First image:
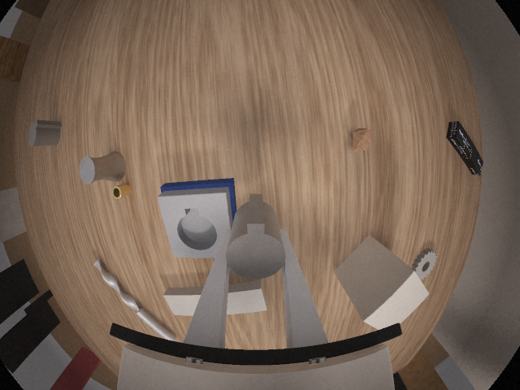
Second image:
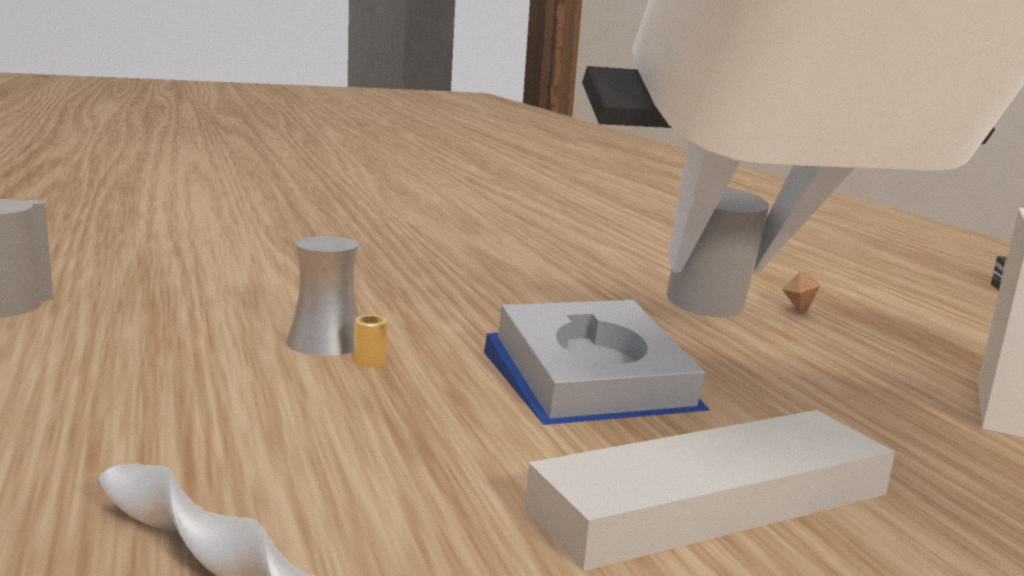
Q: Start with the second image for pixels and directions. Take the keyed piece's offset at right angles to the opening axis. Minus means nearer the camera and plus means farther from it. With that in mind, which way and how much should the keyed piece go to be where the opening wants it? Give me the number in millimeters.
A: -31 mm
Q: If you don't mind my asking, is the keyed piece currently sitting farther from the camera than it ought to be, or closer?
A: farther
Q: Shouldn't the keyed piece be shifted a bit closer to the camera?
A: Yes
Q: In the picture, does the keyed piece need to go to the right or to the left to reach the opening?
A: It needs to go to the left.
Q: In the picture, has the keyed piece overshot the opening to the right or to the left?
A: It has overshot to the right.
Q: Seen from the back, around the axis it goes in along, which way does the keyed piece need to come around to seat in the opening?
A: Counterclockwise
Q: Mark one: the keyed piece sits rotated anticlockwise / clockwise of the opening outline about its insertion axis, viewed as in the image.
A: clockwise
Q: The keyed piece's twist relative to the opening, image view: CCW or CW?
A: CW
